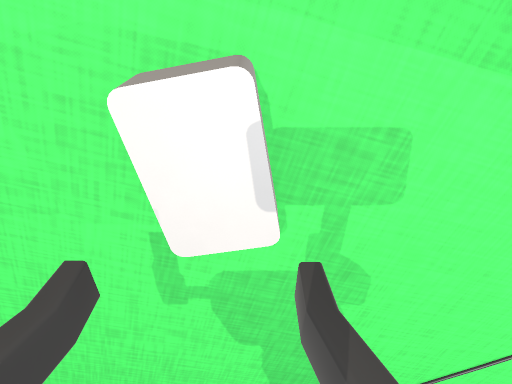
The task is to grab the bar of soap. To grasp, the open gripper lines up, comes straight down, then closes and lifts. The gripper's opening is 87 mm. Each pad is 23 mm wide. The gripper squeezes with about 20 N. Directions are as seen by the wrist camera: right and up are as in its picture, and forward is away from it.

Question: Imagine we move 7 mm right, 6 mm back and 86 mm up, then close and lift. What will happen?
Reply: It's held firmly, and lifts cleanly.

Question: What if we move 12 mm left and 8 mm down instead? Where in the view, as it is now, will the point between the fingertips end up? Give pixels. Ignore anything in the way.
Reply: (167, 299)

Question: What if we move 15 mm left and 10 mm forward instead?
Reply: (168, 274)

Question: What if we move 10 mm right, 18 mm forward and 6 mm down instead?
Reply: (222, 282)

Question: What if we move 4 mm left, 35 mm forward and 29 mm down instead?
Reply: (201, 315)

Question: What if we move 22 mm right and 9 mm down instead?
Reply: (247, 302)

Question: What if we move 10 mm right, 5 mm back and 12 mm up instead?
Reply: (218, 254)

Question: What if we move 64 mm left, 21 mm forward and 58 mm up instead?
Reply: (76, 153)

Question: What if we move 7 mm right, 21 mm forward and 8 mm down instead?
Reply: (218, 284)
